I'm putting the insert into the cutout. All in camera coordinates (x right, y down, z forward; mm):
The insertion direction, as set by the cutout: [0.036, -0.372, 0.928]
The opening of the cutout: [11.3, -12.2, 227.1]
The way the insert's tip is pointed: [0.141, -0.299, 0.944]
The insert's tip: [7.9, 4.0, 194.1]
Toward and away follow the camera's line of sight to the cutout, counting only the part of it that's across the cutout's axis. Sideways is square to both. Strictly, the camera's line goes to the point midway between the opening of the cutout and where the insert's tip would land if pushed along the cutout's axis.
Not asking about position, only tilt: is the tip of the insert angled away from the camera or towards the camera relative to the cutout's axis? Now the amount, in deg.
4 degrees away
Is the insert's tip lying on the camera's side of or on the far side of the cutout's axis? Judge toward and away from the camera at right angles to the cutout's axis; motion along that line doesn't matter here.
Far side
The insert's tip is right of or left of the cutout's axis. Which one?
Left
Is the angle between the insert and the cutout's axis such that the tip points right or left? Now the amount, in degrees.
6 degrees right
